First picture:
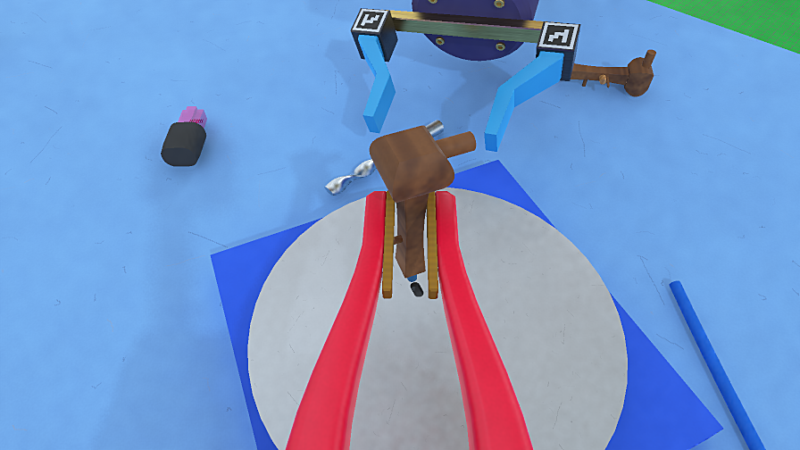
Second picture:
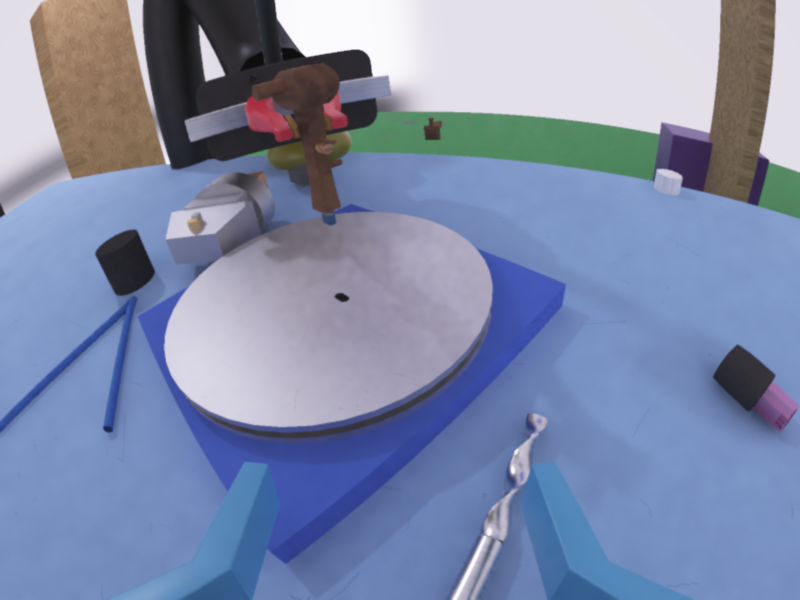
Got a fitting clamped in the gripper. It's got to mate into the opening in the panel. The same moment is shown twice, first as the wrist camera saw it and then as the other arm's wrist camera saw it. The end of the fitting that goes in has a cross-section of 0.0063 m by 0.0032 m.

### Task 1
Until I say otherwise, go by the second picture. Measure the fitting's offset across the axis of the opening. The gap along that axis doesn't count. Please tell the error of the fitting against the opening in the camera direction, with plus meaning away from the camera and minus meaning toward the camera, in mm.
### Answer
+10.6 mm
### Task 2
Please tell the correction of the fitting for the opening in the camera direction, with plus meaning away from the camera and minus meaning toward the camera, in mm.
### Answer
-10.6 mm
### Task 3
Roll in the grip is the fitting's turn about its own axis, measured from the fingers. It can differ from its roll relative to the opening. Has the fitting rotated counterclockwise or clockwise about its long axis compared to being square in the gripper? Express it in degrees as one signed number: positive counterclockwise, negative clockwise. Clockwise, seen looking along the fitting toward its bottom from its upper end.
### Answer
23
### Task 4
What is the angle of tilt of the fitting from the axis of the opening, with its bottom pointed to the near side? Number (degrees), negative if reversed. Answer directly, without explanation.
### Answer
0
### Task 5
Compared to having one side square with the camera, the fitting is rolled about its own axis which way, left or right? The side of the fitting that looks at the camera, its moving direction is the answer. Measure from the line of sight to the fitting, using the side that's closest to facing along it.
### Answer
right
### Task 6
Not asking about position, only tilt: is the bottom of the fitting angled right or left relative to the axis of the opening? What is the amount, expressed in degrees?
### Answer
0°
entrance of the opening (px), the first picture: (416, 289)
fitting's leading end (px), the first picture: (410, 274)
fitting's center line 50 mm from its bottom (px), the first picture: (410, 159)
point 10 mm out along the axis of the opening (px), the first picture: (417, 274)
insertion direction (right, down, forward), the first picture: [0.01, 0.64, 0.77]
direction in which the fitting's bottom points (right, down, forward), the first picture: [0.01, 0.64, 0.77]
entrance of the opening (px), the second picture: (341, 297)
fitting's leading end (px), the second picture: (329, 222)
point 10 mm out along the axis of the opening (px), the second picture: (336, 274)
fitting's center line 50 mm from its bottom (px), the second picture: (303, 82)
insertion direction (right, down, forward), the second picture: [0.10, 0.79, 0.60]
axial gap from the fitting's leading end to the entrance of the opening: 25.6 mm
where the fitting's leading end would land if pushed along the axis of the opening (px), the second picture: (342, 281)
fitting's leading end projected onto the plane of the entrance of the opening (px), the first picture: (410, 314)
